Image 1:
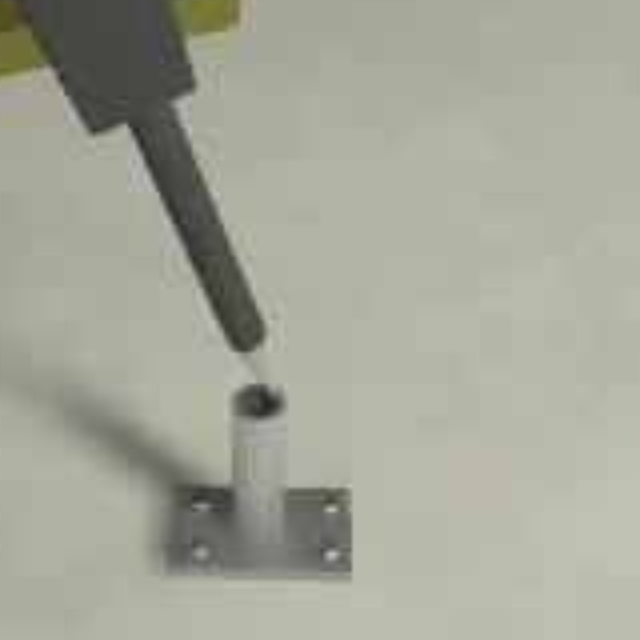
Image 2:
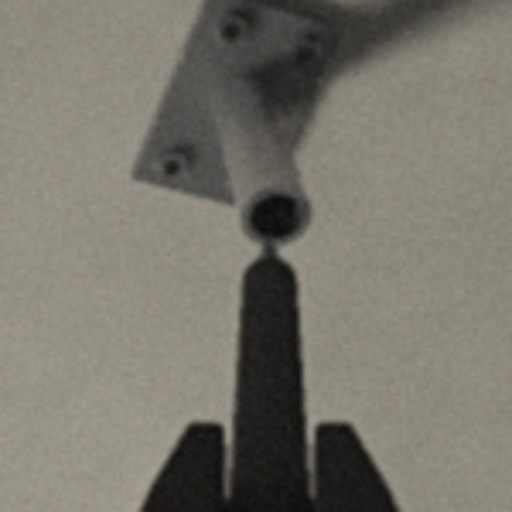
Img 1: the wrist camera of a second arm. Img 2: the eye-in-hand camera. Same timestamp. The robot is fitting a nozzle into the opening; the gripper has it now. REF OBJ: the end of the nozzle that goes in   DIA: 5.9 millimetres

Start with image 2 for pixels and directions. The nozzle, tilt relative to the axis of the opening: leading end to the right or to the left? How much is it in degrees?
Right, 4°
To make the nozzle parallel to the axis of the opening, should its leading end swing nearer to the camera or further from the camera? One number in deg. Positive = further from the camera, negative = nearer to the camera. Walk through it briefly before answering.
Leading end at [269, 238]
50 mm back along its center line: [269, 355]
If it were straight, that would be at [331, 466]
The difference has a component of 105.9 px nearer to the camera
At about 6.2 px/mm, that's 105.9 / 6.2 = 17.1 mm
Its tail end leans asin(17.1 / 50) = 20° that way, so its leading end points further from the camera
Answer: -20
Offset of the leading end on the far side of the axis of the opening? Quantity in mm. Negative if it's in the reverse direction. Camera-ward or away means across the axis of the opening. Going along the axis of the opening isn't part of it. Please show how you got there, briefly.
Image 2: leading end at [269, 238], opening at [276, 217]
Image 1: leading end at [274, 397], opening at [259, 402]
Let g be the gap along the axis, d the offset away from image 2's camera, and s the offset to the right in image 2
s ≈ -1.8 mm
In image 2 it looks 2.8 mm out along the axis: 0.56 g + 0.83 d + 0.01 s = 2.8
In image 1 it looks 3.0 mm across the axis (right is positive): 0.82 d - 0.57 s = 3.0
Solving: g = 1.5 mm, d = 2.4 mm
Answer: 2.4
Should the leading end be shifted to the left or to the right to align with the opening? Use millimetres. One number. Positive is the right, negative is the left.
1.8
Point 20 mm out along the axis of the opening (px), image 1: [259, 324]
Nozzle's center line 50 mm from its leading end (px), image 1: [207, 245]
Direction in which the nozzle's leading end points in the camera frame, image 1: [0.13, 0.52, 0.84]
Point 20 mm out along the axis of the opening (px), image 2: [298, 295]
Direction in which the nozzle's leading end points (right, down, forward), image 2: [0.00, -0.42, 0.91]
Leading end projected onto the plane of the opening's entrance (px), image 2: [268, 232]
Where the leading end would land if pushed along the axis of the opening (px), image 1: [274, 402]
